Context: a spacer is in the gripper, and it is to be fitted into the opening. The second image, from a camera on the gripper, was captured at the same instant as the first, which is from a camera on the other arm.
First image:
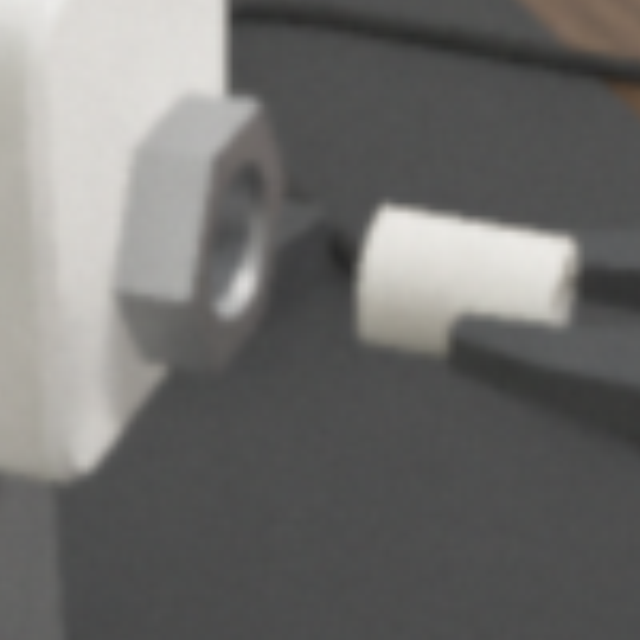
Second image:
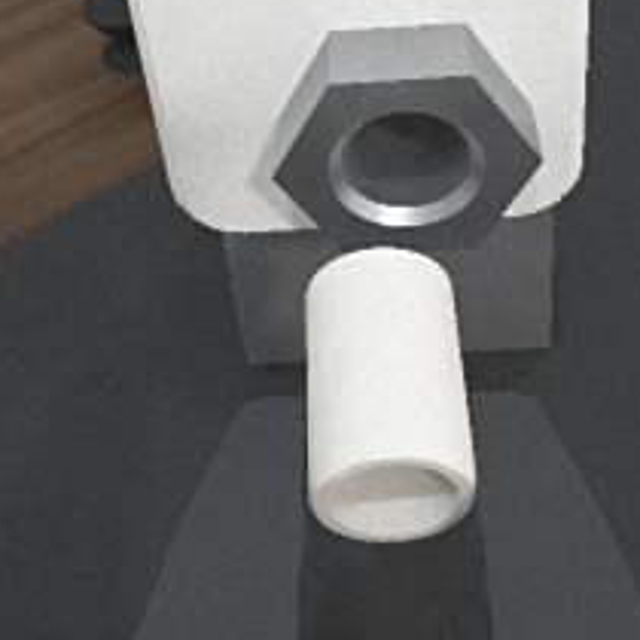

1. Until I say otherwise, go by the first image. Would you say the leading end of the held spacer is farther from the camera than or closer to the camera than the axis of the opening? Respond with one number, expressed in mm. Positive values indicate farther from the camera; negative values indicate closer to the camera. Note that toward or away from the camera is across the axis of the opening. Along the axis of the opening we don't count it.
-3.1
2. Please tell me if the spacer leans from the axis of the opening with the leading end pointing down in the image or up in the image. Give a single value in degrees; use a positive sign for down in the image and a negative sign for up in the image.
-2
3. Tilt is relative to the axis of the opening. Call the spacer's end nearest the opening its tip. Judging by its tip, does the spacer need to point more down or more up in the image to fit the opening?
down
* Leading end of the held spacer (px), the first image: x=375, y=274
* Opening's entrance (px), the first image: x=239, y=238
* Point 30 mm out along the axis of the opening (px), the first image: x=502, y=278
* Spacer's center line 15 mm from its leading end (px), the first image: x=511, y=300
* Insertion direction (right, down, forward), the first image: [-0.96, -0.12, 0.24]
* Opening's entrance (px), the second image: x=406, y=170
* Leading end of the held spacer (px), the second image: x=379, y=295
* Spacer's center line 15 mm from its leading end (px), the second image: x=389, y=441
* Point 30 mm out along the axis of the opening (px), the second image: x=422, y=415
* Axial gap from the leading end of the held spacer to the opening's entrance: 16.9 mm
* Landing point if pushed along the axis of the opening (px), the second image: x=375, y=171
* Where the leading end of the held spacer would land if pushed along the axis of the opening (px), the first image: x=228, y=251
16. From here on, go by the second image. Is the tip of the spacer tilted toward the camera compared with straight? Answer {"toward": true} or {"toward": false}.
{"toward": true}
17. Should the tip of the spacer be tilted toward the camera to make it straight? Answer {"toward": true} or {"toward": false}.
{"toward": false}
